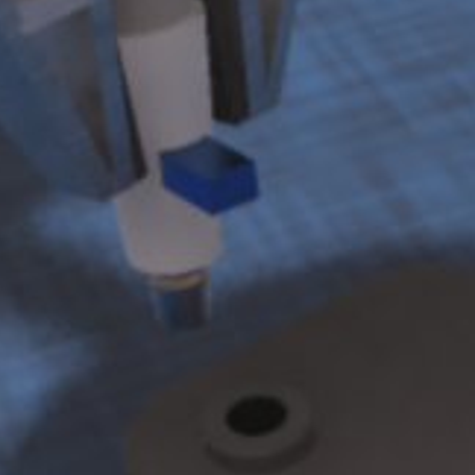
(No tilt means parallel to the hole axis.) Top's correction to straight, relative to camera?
8° toward the camera.
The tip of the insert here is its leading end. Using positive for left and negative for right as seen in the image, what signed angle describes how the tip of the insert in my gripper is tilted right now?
2°
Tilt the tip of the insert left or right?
Right
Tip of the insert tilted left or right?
Left
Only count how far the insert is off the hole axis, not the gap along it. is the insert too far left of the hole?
yes
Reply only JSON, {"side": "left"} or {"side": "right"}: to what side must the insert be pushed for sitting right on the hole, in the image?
{"side": "right"}
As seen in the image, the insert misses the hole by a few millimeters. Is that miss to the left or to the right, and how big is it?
To the left, 4.6 mm
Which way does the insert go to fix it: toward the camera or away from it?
Toward the camera, 5.7 mm.
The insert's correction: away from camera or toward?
Toward the camera.
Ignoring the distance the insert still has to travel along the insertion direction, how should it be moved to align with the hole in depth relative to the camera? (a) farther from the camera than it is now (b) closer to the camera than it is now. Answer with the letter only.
b
